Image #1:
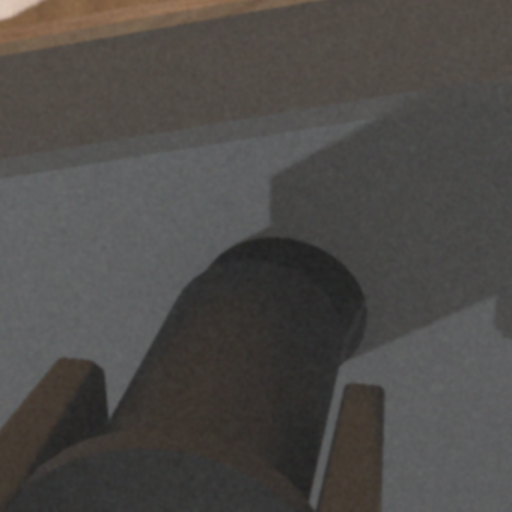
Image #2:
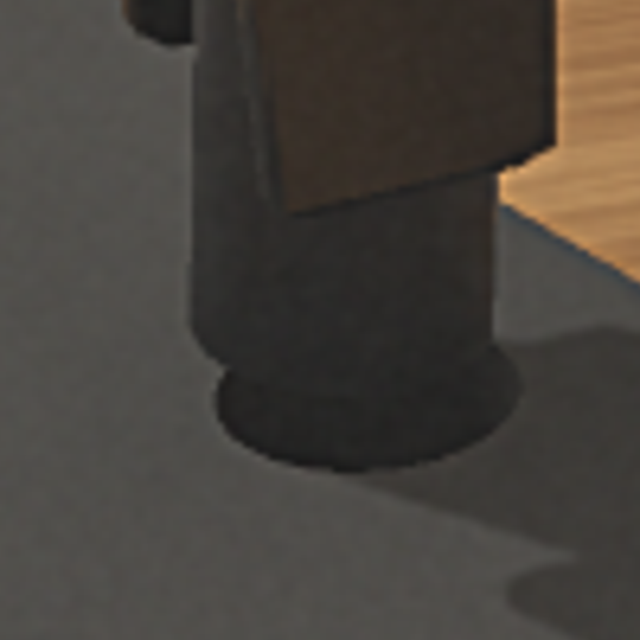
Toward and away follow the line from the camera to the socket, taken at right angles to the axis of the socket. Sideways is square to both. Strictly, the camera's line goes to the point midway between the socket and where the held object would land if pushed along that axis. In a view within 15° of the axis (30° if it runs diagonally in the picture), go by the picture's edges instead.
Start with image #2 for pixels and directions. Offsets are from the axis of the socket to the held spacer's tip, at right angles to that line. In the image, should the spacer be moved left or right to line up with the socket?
Right

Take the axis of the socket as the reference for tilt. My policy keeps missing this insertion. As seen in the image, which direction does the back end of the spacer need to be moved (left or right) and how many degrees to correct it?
Left, 5 degrees

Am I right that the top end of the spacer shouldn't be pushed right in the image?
Yes

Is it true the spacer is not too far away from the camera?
No
